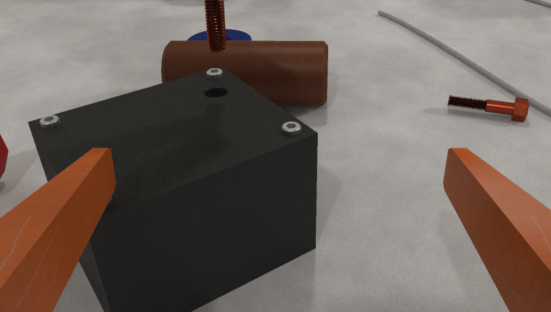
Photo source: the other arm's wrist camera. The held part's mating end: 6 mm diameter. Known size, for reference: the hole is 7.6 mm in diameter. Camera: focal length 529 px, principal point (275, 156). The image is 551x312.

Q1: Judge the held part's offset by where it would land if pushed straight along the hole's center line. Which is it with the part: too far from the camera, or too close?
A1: Too close to the camera, 3.0 mm.
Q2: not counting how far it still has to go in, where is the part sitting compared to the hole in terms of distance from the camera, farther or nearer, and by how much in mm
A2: nearer, 3.0 mm
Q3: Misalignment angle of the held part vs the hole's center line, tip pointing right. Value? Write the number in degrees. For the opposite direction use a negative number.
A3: -2
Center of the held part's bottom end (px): (217, 49)
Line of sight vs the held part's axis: 67°
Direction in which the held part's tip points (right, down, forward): [0.00, 0.83, 0.56]
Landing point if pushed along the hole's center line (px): (221, 94)
